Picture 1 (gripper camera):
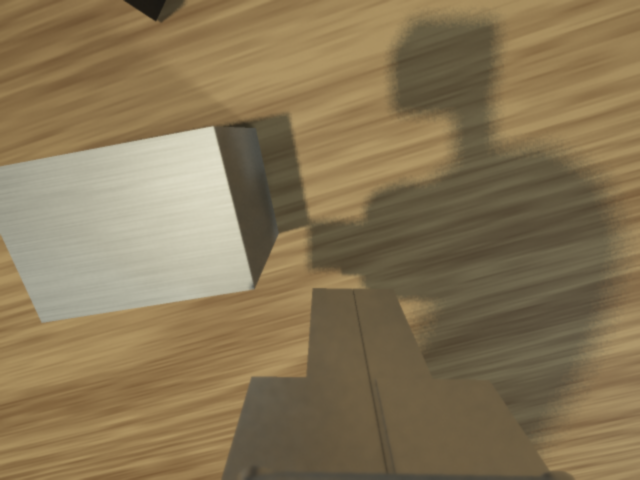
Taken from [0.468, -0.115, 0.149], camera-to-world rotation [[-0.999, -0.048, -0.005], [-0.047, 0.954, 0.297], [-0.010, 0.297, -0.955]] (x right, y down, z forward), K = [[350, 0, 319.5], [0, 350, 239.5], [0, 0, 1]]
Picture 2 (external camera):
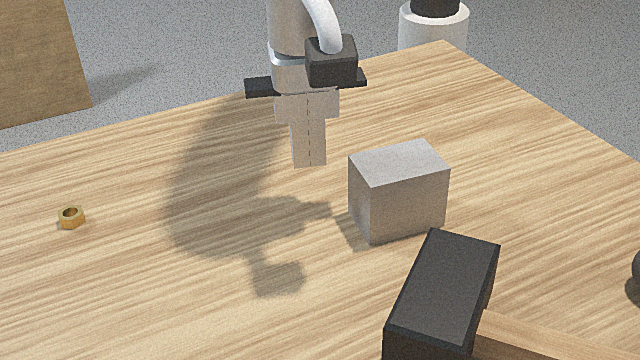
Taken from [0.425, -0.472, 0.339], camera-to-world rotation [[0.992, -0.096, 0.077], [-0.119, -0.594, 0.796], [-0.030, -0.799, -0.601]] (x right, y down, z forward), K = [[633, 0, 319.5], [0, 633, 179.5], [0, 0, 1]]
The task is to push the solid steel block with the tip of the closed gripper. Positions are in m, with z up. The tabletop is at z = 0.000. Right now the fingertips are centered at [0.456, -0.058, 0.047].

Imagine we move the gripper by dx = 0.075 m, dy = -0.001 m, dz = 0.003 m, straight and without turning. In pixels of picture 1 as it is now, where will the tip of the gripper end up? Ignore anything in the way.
[116, 303]

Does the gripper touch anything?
Yes

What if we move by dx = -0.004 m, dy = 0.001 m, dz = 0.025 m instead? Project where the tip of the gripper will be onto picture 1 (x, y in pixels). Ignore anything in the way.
[373, 366]
